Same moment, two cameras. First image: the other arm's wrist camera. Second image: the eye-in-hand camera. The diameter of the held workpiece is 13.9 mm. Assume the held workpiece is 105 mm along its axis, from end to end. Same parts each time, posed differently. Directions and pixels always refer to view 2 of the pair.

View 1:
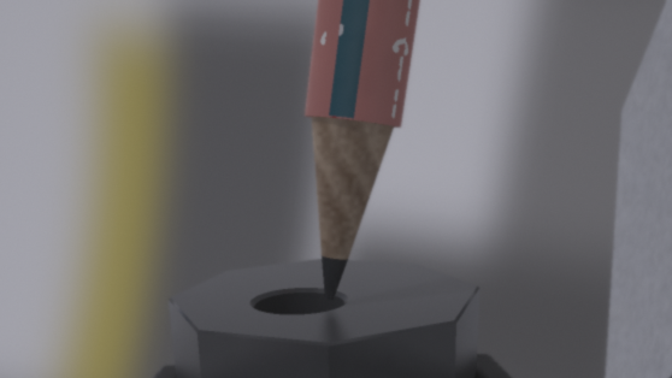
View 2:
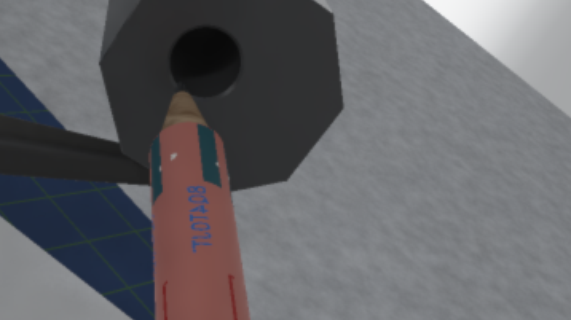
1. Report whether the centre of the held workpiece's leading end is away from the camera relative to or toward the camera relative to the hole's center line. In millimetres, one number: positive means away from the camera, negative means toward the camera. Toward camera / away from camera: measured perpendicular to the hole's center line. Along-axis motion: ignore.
3.2
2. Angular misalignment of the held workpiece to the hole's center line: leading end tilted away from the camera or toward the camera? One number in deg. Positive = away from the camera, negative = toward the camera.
-10
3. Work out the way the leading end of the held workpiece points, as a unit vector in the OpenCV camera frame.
[-0.05, -0.69, 0.73]

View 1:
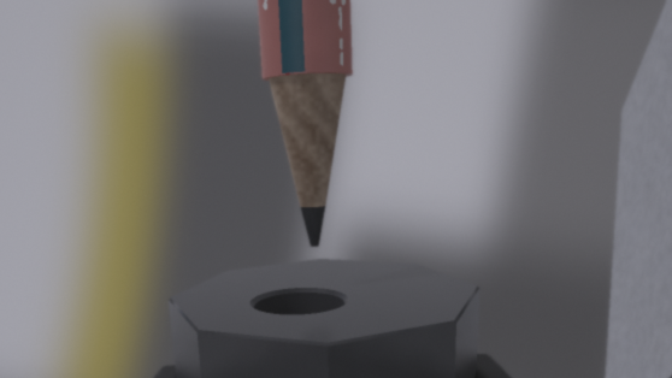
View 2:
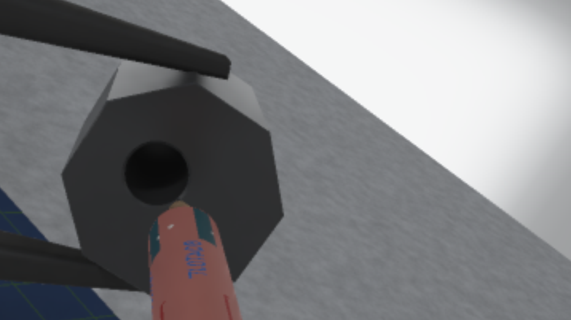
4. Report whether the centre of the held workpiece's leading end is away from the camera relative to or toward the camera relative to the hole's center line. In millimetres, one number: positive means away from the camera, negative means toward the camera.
3.5
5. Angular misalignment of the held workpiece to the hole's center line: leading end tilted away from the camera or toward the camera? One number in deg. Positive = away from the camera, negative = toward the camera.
0
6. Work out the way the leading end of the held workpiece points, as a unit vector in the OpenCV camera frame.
[-0.05, -0.42, 0.91]

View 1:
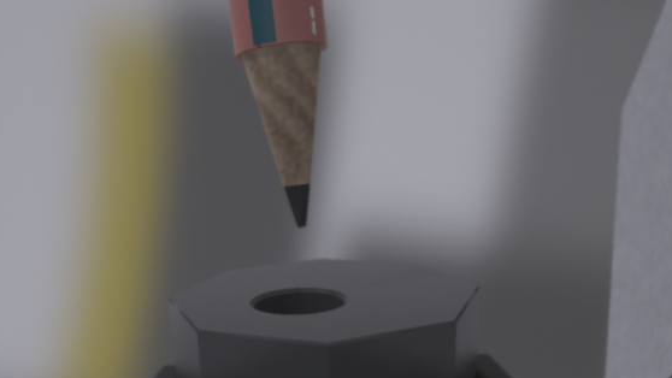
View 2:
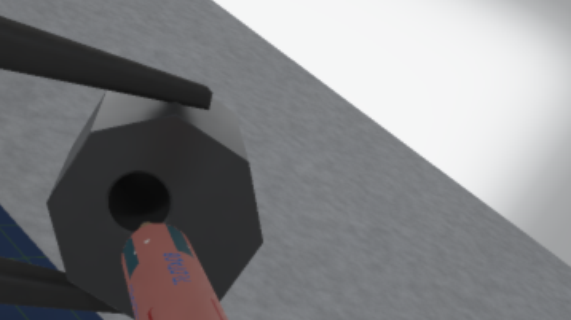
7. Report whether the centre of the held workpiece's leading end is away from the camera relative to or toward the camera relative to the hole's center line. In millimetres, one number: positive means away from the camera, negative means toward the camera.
1.0
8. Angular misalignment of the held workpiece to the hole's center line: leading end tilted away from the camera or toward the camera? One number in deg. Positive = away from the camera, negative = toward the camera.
4
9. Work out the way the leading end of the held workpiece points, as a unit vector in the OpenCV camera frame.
[-0.13, -0.36, 0.92]
